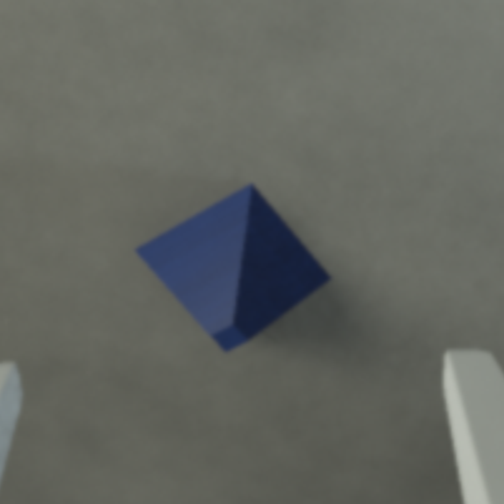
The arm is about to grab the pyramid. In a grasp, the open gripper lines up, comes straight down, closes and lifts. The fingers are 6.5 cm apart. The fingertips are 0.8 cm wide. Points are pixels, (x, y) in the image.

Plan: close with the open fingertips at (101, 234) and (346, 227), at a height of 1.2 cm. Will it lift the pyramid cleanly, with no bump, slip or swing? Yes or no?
No
